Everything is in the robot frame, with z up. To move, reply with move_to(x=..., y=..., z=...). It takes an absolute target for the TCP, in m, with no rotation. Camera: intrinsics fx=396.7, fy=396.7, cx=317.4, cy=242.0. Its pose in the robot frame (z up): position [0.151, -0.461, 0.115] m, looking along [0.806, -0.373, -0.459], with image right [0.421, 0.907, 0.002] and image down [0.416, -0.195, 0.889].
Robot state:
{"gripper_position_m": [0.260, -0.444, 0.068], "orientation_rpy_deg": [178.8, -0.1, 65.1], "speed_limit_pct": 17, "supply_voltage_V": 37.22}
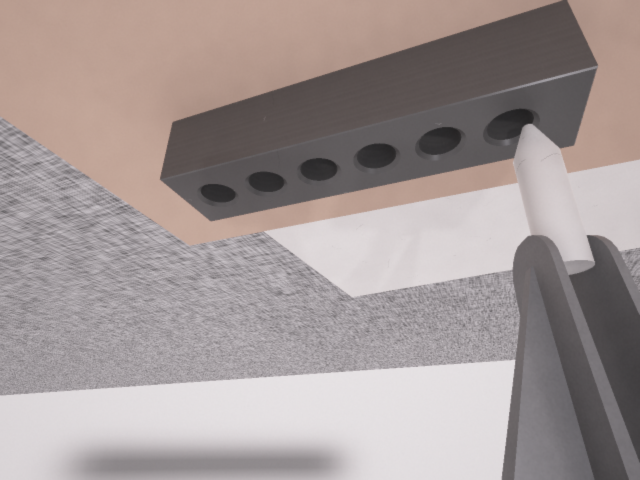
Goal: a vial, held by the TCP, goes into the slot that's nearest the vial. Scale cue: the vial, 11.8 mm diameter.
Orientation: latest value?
[178.8, -0.1, 65.1]
